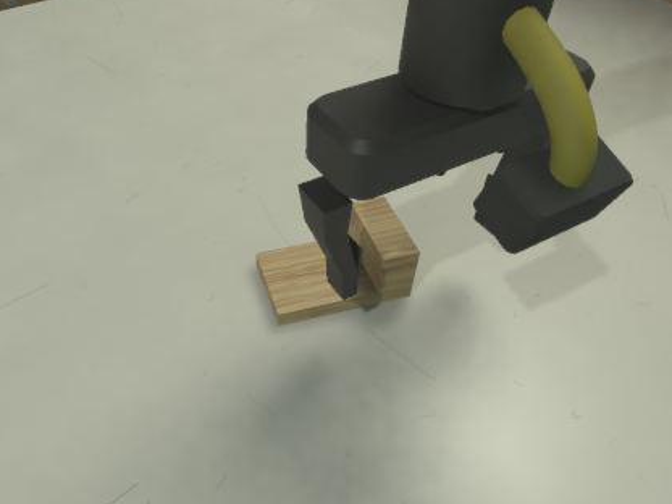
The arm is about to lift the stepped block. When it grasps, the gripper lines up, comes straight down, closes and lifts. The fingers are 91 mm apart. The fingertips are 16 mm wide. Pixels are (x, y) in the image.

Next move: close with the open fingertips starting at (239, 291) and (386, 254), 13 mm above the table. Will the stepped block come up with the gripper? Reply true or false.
false
